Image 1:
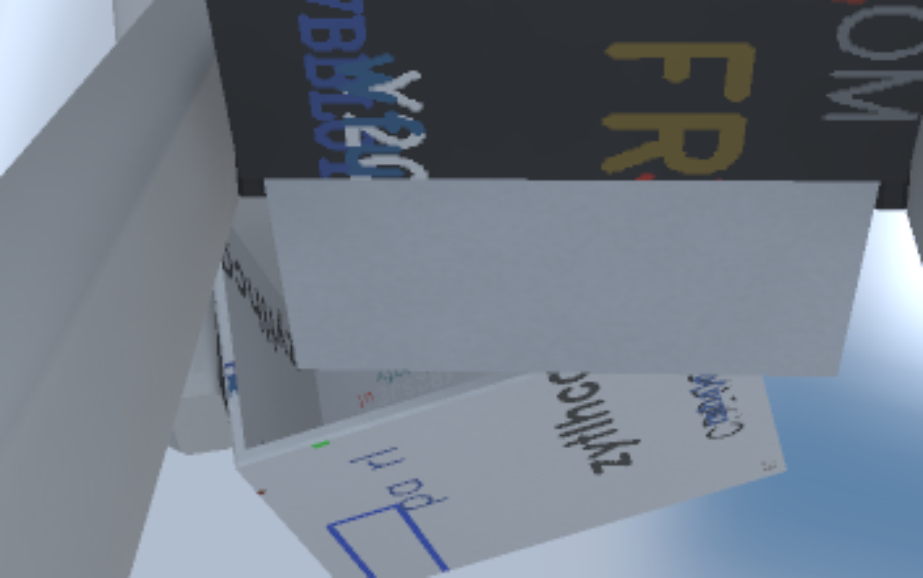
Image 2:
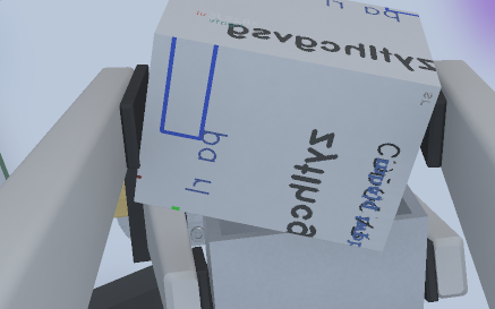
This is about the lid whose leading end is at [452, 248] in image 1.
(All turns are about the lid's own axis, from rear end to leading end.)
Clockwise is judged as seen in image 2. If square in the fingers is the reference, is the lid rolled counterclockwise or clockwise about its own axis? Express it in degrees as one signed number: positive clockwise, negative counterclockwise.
+3
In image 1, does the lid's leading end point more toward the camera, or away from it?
toward
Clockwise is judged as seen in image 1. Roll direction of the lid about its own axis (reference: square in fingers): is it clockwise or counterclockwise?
counterclockwise
